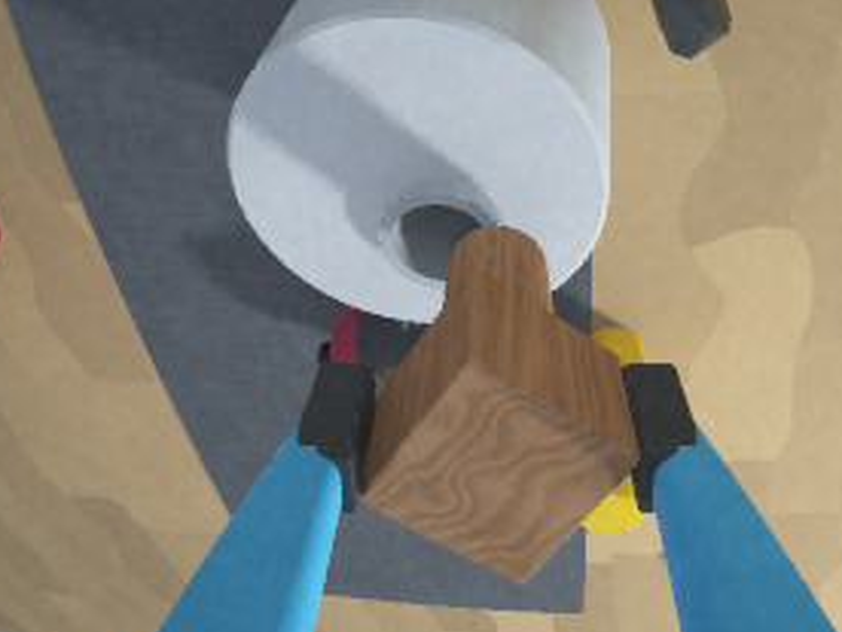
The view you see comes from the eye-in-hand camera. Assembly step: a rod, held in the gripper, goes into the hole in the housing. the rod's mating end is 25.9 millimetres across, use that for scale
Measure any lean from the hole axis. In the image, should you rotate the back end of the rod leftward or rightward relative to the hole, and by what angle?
Leftward, 3°
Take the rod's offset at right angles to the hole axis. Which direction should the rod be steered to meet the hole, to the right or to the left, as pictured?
It should be steered to the left.
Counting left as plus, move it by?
16 mm
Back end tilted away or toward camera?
toward
